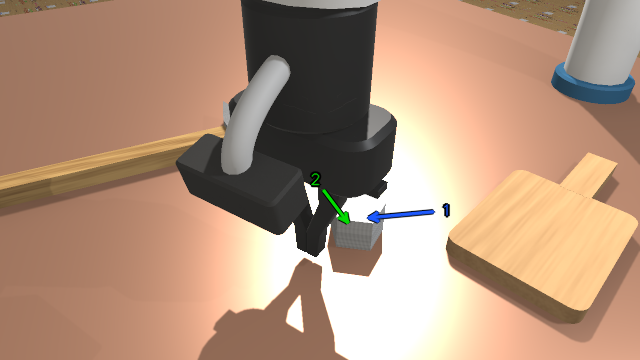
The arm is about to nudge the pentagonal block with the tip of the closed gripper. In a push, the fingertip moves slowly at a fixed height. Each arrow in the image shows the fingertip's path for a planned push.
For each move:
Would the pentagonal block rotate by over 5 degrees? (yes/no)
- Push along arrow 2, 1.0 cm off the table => yes
